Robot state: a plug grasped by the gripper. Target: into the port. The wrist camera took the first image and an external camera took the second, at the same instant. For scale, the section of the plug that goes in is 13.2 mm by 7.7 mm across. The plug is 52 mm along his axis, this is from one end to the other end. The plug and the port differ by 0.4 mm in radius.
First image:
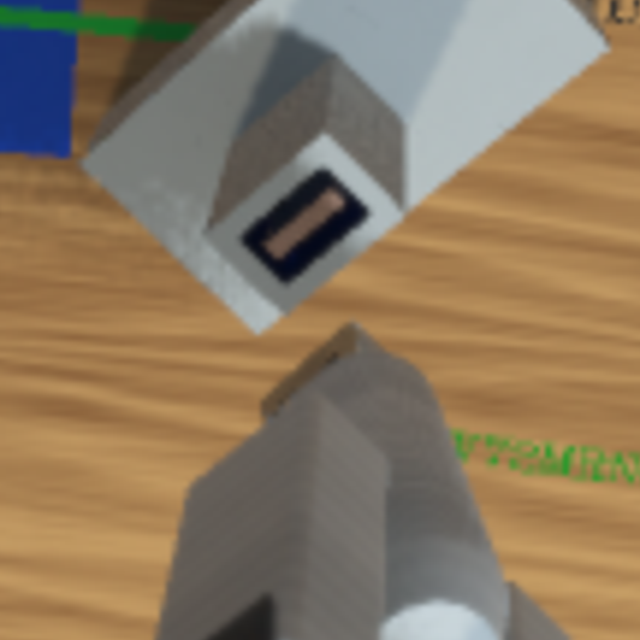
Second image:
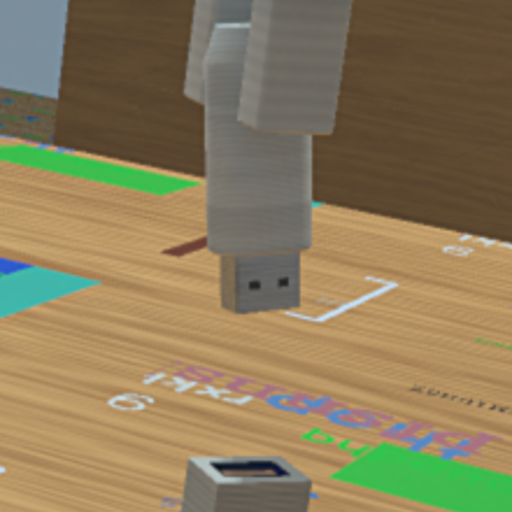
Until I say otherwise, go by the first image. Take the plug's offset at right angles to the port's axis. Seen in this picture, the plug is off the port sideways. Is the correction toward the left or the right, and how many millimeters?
Toward the left, 4.7 mm

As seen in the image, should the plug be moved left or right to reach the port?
Left

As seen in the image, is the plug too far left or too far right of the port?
Too far right

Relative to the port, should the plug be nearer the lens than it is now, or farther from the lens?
Nearer

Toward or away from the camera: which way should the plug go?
Toward the camera

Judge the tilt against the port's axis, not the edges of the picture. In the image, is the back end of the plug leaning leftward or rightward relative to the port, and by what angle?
Rightward, 9°

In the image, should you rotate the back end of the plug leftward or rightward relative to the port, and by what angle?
Leftward, 9°
